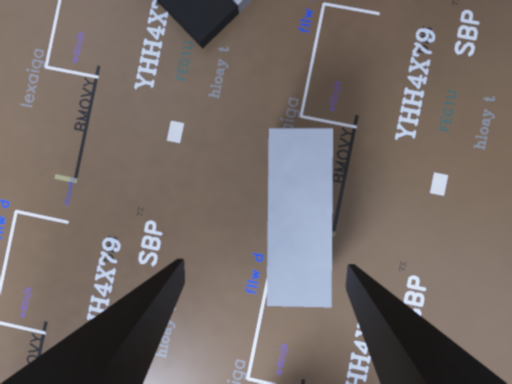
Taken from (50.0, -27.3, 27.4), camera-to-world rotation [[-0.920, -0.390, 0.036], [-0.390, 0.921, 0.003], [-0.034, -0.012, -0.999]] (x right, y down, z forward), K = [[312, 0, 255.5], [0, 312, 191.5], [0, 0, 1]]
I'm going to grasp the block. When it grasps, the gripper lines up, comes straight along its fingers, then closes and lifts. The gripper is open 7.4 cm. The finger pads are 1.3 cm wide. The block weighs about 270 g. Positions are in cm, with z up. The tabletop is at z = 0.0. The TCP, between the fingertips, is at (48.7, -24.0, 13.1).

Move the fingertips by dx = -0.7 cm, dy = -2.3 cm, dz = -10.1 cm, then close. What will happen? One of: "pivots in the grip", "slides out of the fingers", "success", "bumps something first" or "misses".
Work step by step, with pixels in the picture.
Open fingertips: (237, 215) and (332, 218)
Their height above the table: 3.0 cm
Way in: clear.
The fingers overlap it by 2.8 cm from their tips.
Width at the pads: 4.4 cm
Once gripped, the pads press on it head-on.
Weight: about 270 g
Center of mass: (296, 214)
The pads can hold that.
Answer: success
